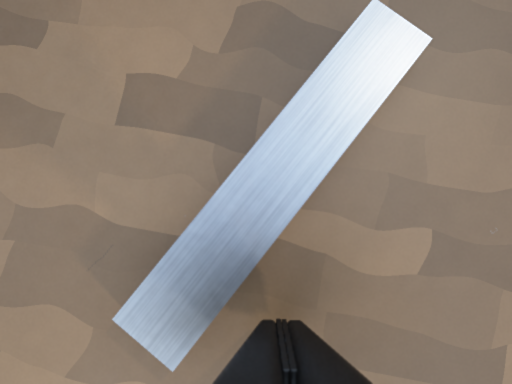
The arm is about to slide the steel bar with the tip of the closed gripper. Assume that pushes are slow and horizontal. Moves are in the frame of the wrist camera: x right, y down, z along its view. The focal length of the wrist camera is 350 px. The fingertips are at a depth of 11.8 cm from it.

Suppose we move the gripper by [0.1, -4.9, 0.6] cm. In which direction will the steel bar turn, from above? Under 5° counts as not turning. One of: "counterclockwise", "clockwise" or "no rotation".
clockwise

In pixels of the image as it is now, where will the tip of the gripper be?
[281, 188]

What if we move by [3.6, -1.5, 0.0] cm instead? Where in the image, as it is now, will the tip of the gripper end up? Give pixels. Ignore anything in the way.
[389, 292]

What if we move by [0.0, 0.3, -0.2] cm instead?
[281, 347]
